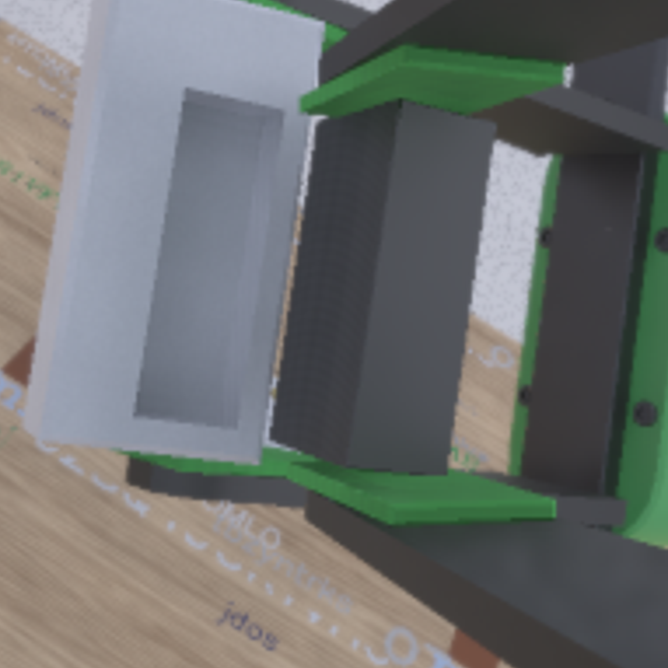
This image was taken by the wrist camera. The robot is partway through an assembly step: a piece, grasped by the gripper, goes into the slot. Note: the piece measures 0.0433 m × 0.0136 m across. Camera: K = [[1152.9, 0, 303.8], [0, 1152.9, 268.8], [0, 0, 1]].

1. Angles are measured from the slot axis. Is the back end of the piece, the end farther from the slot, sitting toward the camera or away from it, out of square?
Away from it

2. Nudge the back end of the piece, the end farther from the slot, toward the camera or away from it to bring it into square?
Toward the camera

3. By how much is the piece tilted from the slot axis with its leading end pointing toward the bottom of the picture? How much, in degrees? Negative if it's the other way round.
-1

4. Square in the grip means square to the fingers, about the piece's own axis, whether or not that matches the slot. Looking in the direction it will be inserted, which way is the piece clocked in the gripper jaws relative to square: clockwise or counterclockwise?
Clockwise

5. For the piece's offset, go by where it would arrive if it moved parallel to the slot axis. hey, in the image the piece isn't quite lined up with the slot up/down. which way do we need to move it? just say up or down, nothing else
up

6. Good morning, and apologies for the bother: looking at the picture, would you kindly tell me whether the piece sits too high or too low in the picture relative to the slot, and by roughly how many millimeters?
Too low, by 4.5 mm

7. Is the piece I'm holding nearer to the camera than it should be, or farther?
It's farther than it should be.

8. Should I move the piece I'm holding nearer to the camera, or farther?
I should move it nearer.

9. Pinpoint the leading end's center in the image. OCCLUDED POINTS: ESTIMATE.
(337, 287)

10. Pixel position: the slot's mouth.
(211, 259)

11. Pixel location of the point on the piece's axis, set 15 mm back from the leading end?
(390, 289)

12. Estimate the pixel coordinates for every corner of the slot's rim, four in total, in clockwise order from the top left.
(184, 87), (285, 109), (237, 429), (133, 417)

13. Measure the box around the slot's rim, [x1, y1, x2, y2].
[133, 87, 285, 429]

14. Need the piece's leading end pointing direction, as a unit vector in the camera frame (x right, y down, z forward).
[-0.41, 0.00, 0.91]

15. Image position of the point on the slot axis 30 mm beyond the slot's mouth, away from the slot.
(288, 252)

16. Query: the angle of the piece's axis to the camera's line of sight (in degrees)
26

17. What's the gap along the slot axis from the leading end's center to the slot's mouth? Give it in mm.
3.4 mm

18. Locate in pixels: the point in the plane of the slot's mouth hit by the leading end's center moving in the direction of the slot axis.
(327, 287)

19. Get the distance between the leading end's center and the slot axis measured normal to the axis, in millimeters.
17.2
